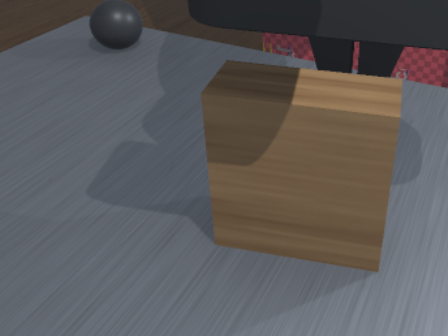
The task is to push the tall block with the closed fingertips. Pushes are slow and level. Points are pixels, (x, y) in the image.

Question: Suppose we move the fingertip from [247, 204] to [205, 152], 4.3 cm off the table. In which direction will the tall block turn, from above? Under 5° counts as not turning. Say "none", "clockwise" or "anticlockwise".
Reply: clockwise
